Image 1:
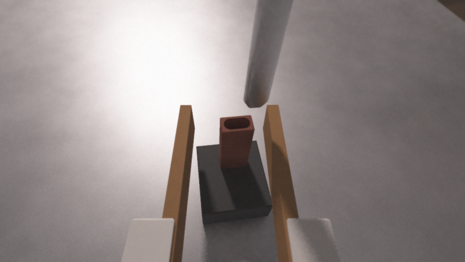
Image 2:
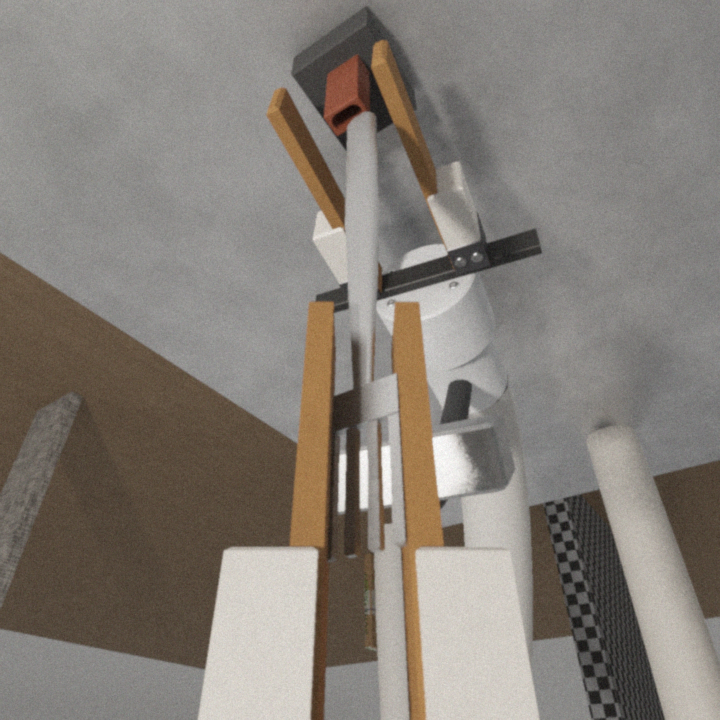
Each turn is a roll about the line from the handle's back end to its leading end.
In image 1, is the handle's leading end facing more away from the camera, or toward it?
Away
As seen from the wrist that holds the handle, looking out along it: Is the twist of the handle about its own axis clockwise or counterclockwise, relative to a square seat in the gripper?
Counterclockwise
